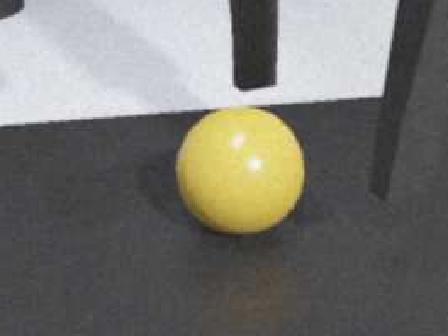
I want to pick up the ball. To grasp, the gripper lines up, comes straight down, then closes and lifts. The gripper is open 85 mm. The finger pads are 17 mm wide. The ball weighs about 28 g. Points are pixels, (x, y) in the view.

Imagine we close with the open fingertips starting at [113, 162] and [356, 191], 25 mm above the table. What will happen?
It's held firmly, and lifts cleanly.
